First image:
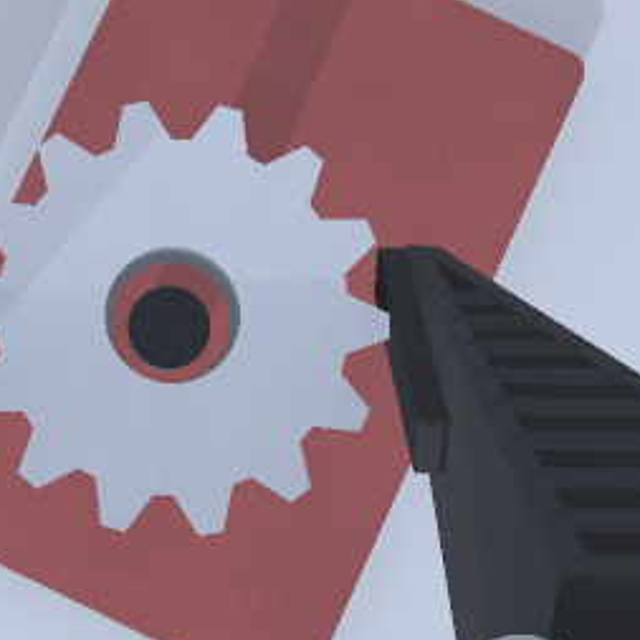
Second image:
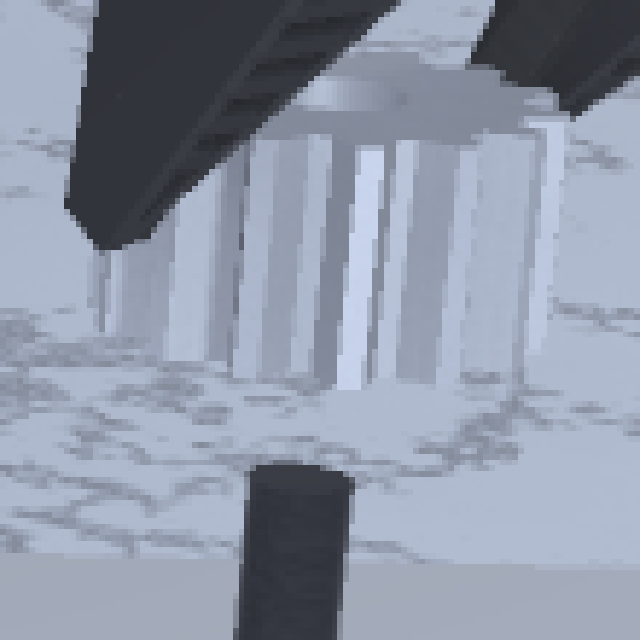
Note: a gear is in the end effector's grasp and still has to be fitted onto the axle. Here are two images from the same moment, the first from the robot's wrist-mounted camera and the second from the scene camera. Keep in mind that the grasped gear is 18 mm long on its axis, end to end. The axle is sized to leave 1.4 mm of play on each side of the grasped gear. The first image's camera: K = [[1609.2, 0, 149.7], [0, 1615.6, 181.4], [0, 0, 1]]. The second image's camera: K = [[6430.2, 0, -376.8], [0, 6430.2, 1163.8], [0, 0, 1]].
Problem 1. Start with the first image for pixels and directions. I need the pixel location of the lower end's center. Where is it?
(170, 322)
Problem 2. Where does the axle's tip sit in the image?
(169, 327)
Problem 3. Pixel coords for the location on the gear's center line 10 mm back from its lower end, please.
(171, 318)
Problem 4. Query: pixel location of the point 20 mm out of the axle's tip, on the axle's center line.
(171, 319)
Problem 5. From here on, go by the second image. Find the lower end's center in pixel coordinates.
(315, 326)
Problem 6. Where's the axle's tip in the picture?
(301, 478)
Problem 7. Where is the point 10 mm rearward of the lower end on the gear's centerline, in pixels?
(327, 200)
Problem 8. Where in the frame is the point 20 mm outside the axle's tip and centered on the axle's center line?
(325, 228)
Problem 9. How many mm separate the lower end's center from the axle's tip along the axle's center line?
12.2 mm
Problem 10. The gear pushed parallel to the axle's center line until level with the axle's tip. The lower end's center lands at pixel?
(301, 478)
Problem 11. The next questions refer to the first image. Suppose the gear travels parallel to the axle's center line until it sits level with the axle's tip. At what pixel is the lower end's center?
(169, 327)
